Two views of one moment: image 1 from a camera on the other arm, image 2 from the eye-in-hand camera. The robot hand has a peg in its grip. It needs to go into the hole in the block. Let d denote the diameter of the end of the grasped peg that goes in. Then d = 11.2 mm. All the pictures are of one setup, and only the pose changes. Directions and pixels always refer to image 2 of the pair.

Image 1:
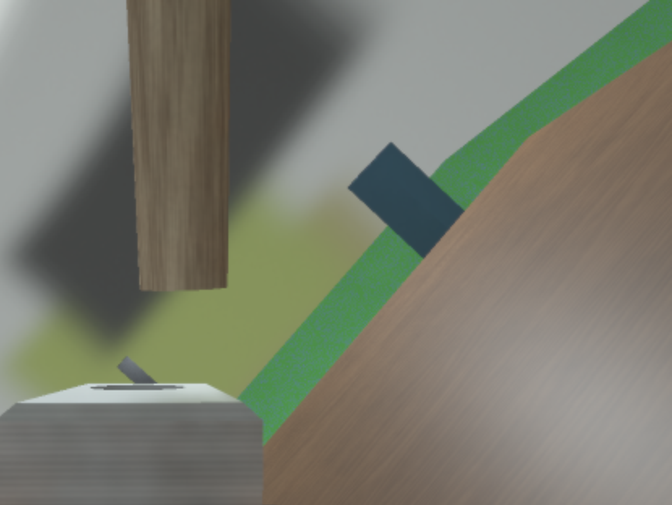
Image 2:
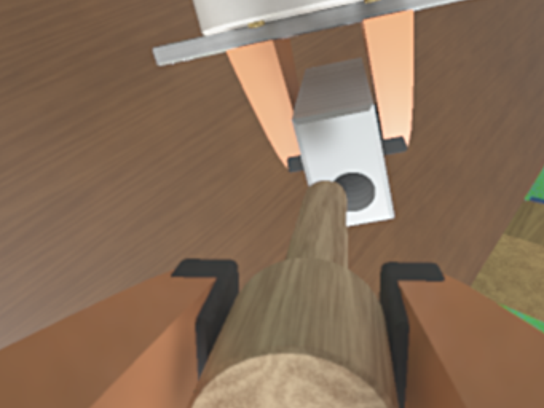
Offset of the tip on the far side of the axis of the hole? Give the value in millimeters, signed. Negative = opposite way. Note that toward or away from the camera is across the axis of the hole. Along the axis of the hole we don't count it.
-5.5
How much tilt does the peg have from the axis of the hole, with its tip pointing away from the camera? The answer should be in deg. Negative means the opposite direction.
13.0
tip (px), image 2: [325, 200]
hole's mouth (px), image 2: [352, 192]
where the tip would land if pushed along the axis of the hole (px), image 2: [326, 176]

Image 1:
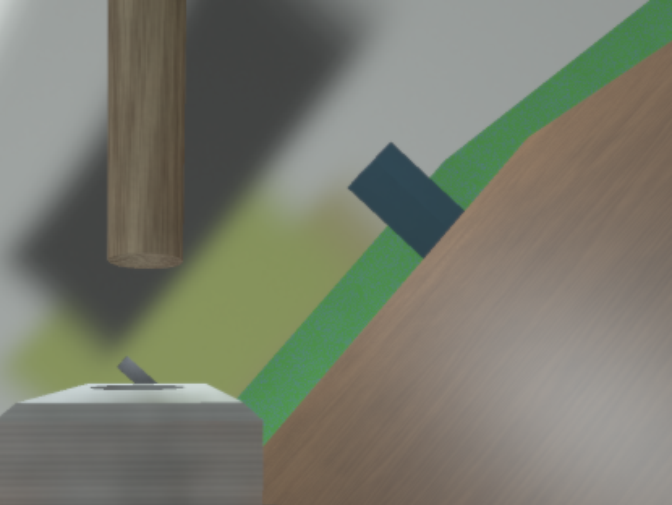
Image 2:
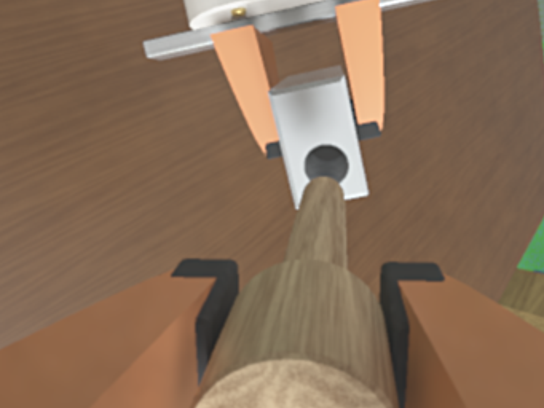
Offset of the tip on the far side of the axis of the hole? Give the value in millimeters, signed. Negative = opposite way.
2.9
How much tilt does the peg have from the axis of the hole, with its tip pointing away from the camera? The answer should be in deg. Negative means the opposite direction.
1.5
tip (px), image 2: [323, 197]
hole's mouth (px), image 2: [326, 166]
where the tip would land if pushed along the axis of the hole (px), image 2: [324, 175]

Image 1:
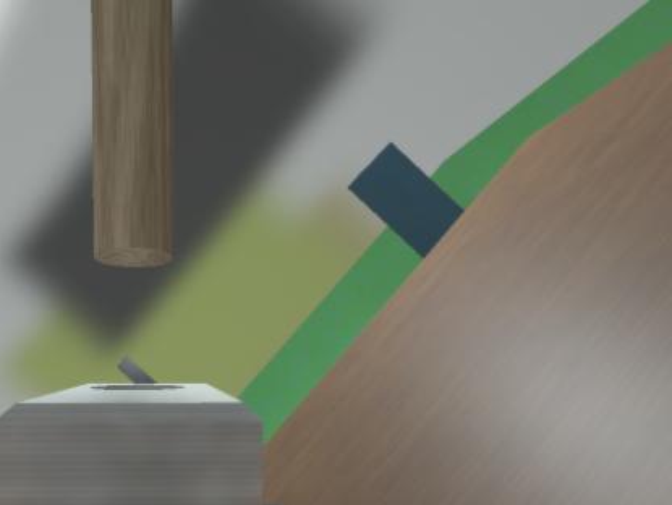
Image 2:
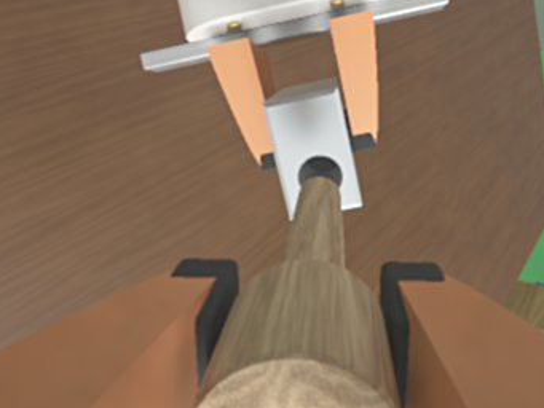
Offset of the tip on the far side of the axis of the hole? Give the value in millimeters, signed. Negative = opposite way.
-0.2
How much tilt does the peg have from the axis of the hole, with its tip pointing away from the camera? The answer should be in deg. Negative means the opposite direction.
0.1
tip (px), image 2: [319, 197]
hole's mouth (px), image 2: [320, 177]
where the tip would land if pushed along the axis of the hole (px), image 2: [321, 176]

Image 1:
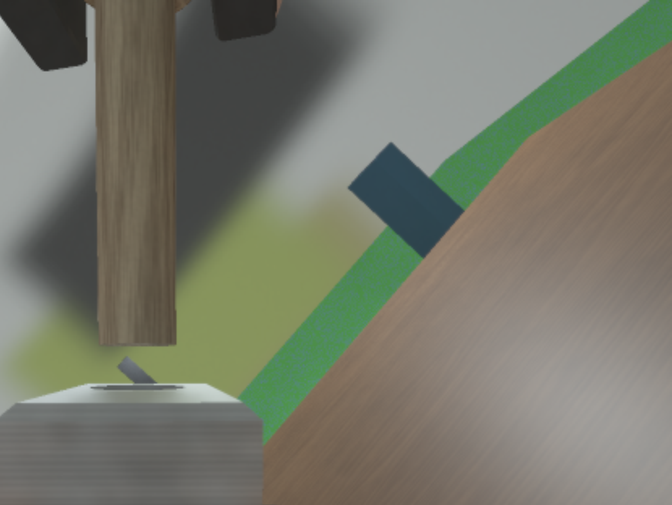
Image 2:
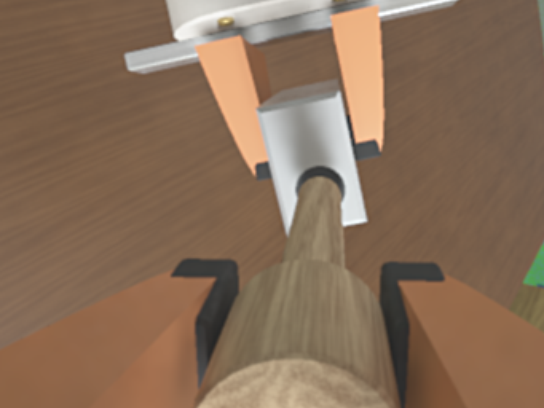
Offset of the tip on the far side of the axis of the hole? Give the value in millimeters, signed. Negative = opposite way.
0.0
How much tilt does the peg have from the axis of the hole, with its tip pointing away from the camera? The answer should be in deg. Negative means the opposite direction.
0.0
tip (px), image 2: [319, 197]
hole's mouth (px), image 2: [320, 190]
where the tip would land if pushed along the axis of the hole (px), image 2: [320, 190]

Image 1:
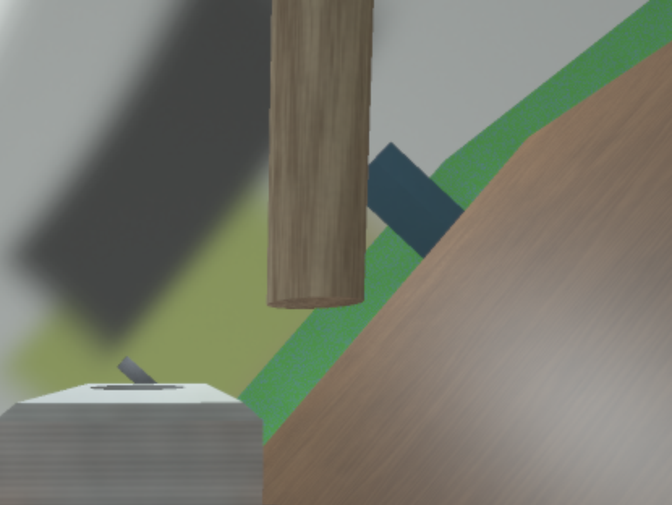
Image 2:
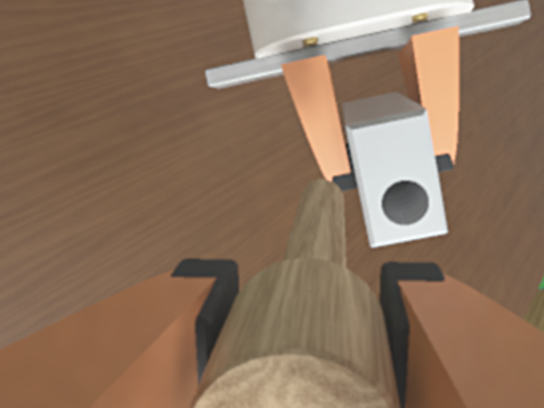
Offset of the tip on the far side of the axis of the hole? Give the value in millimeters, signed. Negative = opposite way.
-9.6
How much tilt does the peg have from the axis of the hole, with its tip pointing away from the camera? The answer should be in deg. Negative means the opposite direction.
0.5
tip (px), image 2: [322, 199]
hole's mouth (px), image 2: [405, 203]
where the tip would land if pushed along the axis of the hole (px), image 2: [323, 187]
